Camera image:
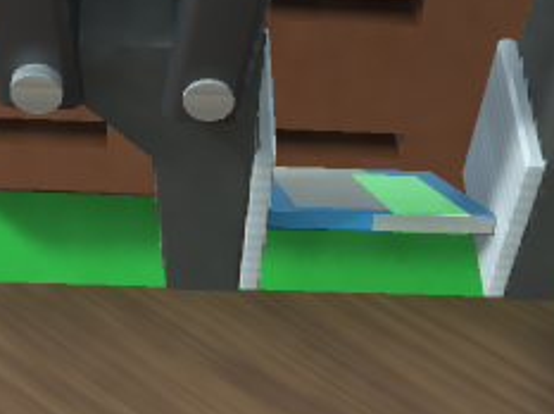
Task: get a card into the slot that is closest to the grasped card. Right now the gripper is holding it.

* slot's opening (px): [313, 143]
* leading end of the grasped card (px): [335, 176]
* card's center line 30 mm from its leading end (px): [379, 218]
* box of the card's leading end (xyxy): [239, 165, 430, 188]
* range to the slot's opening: 20.4 cm
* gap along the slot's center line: 23.4 mm
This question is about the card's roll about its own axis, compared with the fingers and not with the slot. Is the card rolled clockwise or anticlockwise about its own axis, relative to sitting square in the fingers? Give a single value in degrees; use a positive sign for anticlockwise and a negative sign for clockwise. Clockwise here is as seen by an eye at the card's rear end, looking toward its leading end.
0
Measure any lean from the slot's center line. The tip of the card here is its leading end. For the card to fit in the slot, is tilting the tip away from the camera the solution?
No
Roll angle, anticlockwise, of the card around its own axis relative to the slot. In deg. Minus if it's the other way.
0
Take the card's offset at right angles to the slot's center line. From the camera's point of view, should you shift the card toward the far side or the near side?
The far side
